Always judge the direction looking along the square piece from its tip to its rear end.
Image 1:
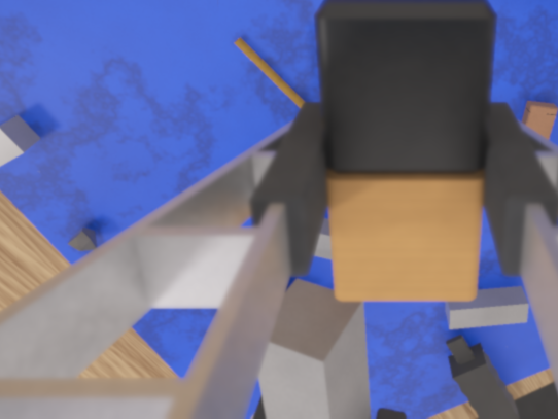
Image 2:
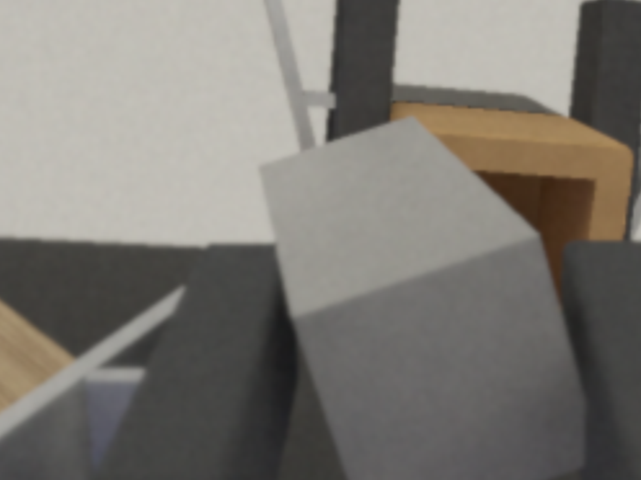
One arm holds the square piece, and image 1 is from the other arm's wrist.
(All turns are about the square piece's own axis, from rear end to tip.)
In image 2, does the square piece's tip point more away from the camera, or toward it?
away
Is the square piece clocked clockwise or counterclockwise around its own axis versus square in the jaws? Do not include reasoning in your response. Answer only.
clockwise
